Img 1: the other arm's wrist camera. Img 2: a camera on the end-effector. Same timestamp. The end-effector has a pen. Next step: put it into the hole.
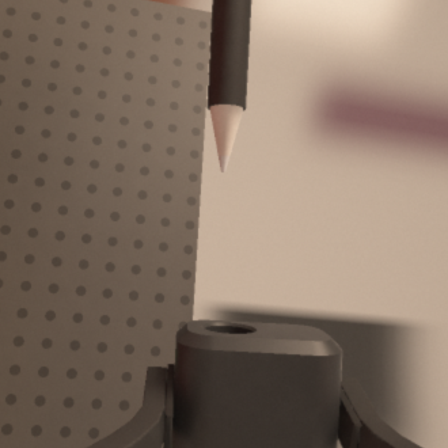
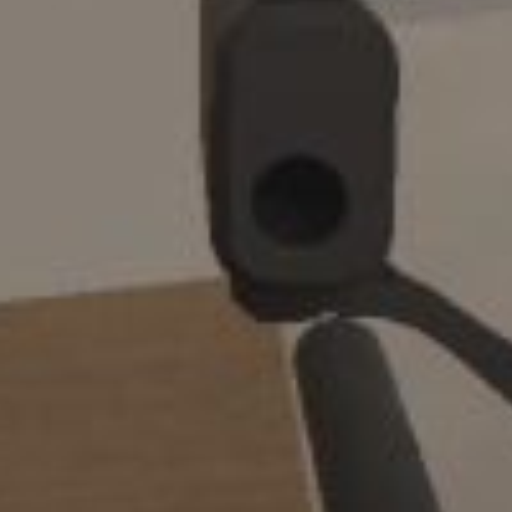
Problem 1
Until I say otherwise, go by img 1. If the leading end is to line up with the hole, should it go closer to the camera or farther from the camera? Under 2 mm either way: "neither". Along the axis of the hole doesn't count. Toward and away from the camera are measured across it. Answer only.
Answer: neither
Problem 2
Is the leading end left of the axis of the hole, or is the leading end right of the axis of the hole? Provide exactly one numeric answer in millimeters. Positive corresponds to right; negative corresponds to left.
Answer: -3.1
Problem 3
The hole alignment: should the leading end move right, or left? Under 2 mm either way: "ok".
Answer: right
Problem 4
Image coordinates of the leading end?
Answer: [223, 172]
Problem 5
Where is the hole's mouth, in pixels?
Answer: [228, 327]
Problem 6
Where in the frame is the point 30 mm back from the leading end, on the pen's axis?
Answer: [230, 39]
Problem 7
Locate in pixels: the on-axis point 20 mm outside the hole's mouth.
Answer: [233, 240]
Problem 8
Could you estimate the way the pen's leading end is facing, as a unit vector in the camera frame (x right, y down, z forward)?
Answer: [-0.05, 1.00, 0.02]
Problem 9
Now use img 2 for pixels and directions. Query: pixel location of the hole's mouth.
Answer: [299, 205]
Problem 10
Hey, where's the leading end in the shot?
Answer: [326, 317]
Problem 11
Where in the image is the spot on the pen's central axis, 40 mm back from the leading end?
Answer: [366, 459]
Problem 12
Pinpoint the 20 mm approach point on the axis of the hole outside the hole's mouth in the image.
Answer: [311, 248]
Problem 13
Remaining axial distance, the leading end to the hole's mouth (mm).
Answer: 35.6 mm
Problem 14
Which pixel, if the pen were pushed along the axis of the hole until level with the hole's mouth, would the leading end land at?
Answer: [302, 230]
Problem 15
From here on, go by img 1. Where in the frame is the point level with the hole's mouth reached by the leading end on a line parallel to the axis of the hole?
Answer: [215, 327]
